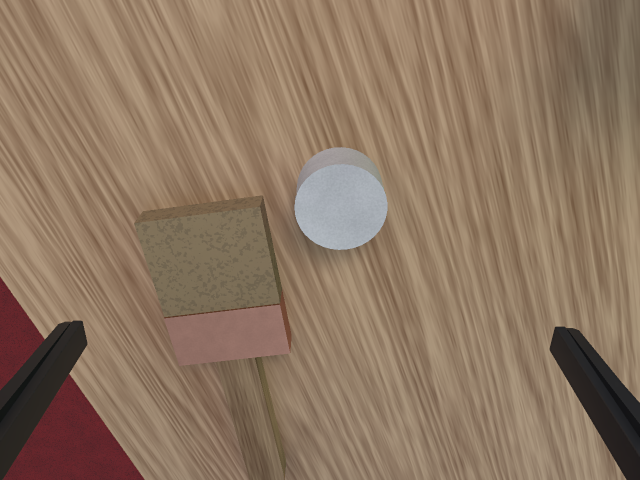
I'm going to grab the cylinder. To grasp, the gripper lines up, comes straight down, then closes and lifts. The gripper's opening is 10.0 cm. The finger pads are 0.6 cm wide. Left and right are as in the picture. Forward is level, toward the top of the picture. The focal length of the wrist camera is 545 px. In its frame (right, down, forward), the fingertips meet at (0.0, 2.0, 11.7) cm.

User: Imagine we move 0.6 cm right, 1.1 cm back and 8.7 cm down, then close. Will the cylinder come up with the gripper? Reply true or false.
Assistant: false

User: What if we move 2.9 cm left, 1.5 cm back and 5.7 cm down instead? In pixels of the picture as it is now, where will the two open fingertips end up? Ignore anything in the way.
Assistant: (73, 264) and (385, 268)

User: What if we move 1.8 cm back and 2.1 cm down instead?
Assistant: (130, 341) and (508, 345)

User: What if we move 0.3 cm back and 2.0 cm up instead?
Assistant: (46, 410) and (589, 416)

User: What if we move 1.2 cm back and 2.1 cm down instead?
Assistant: (126, 322) and (511, 327)
